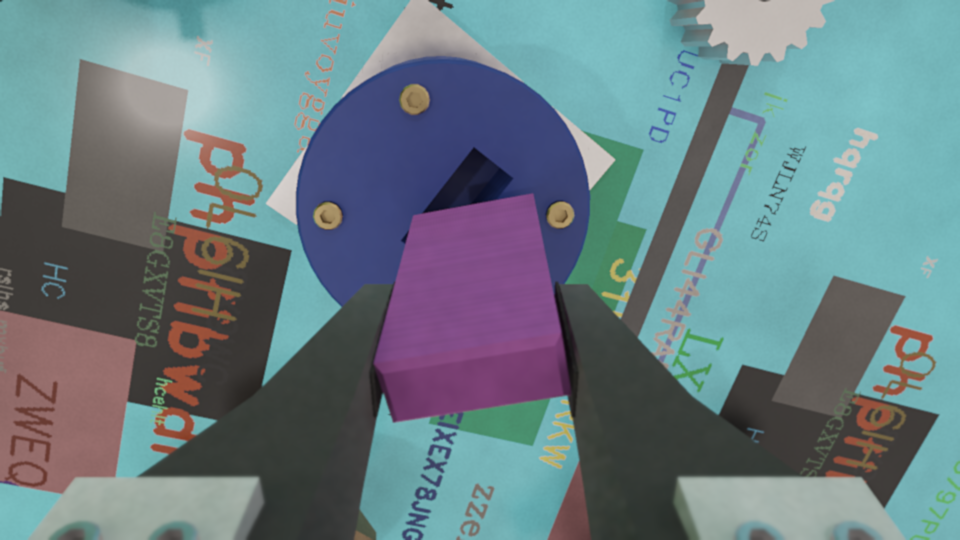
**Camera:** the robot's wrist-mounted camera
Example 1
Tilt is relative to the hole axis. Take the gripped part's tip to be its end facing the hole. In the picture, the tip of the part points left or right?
right
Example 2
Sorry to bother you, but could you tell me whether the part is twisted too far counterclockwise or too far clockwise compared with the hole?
Clockwise
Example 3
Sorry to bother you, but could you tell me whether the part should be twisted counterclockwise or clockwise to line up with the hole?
Counterclockwise
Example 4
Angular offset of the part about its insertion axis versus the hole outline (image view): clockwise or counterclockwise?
clockwise
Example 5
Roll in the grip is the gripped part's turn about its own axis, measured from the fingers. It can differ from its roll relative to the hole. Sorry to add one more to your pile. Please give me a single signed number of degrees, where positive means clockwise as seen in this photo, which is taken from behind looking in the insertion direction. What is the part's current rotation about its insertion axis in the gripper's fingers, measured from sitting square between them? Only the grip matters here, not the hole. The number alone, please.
-11
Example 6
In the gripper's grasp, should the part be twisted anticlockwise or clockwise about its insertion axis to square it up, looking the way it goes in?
Clockwise
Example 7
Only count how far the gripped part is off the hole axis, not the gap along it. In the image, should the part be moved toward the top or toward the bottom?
Top
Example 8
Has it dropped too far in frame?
Yes
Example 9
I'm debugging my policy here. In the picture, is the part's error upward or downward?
Downward
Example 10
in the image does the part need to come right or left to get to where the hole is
left
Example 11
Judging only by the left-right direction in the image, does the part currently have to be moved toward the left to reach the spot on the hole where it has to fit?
Yes
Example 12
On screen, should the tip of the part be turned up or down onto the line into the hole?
down
